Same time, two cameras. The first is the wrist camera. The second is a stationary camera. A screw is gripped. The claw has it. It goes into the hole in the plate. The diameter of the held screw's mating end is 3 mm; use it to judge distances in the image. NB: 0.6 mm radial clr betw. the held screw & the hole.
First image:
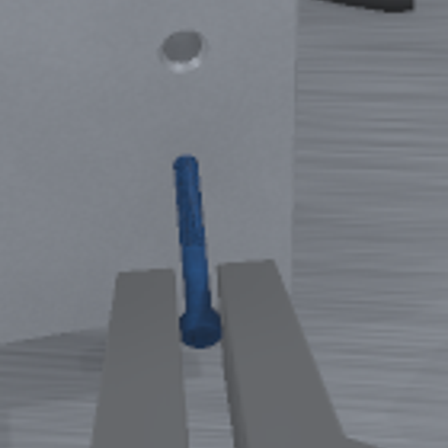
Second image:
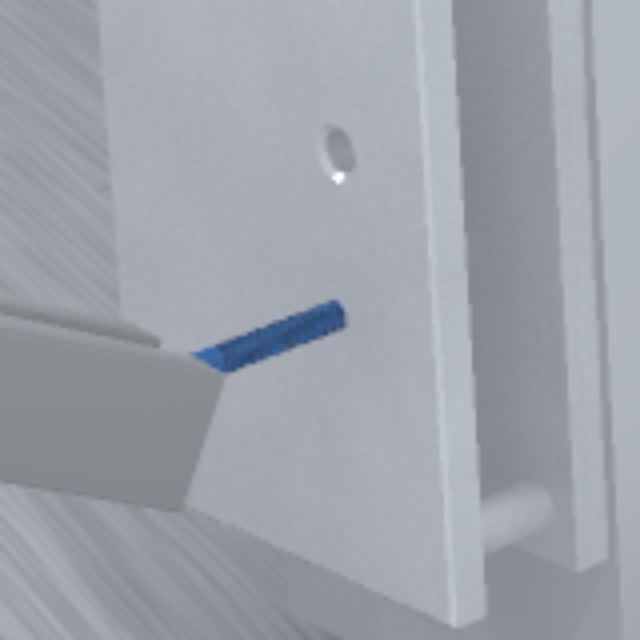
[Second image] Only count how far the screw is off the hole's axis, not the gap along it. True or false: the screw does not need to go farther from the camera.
True
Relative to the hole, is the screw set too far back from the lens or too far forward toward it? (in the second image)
Too far back from the lens, 8 mm.
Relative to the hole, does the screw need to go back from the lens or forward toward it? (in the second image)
Forward toward the lens, 8 mm.
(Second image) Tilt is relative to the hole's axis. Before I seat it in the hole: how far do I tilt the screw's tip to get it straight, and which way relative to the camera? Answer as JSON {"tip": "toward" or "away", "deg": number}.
{"tip": "away", "deg": 7}
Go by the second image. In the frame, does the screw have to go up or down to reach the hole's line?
It has to go up in the frame.
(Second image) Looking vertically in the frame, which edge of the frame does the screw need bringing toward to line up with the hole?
The top edge
